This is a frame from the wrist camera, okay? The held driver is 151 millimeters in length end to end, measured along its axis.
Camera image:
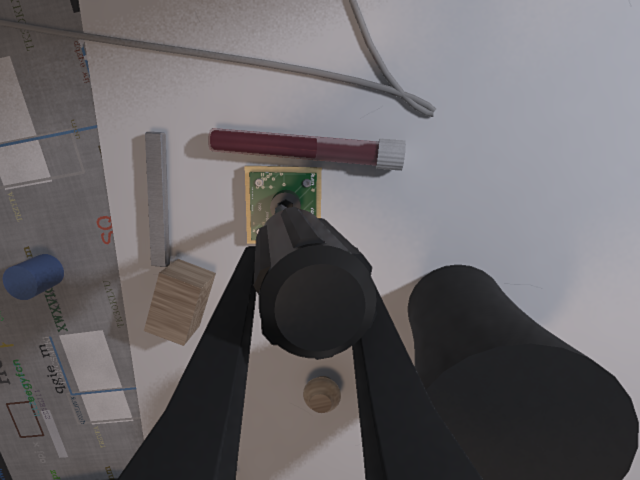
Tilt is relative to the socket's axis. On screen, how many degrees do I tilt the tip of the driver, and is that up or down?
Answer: 4.9°, up

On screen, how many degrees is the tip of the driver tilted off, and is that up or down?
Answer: 4.9°, down

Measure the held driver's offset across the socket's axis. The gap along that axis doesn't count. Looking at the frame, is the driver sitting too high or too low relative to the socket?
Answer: Too low

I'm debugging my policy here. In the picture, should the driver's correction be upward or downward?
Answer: Upward

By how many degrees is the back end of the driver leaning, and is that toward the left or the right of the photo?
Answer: 5.8°, toward the right.

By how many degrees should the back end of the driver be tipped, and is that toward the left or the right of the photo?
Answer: 5.8°, toward the left.

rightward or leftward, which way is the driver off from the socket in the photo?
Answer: leftward
